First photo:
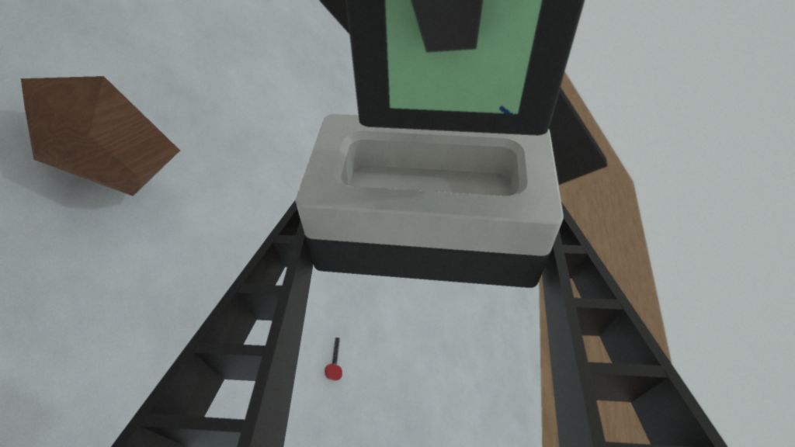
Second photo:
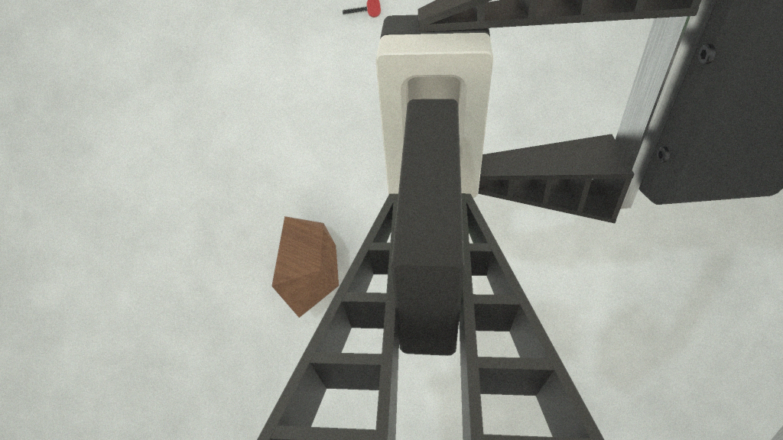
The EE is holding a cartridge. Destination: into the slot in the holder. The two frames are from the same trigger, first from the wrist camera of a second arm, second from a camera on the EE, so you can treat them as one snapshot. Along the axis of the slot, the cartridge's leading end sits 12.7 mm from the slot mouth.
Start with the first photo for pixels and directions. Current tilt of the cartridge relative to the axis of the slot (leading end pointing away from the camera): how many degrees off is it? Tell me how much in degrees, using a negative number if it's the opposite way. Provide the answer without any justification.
0

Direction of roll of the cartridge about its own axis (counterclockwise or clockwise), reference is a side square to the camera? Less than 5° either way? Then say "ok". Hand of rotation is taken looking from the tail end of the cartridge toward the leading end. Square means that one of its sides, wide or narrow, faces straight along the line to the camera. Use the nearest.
ok

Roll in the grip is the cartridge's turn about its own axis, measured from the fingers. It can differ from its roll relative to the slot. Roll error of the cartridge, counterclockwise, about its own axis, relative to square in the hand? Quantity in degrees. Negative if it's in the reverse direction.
0

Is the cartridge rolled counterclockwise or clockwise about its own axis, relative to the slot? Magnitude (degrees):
0°

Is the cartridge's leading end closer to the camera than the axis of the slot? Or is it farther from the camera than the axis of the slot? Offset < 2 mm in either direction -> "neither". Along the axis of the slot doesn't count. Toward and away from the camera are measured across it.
neither
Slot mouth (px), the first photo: [430, 161]
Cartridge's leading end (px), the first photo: [452, 112]
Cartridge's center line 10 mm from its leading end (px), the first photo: [456, 65]
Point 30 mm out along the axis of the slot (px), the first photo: [435, 24]
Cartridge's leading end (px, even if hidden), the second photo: [432, 153]
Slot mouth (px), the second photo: [433, 136]
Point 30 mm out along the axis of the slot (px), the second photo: [431, 208]
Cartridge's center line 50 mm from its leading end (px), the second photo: [427, 313]
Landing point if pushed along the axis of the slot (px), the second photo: [433, 125]
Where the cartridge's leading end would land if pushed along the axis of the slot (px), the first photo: [448, 162]
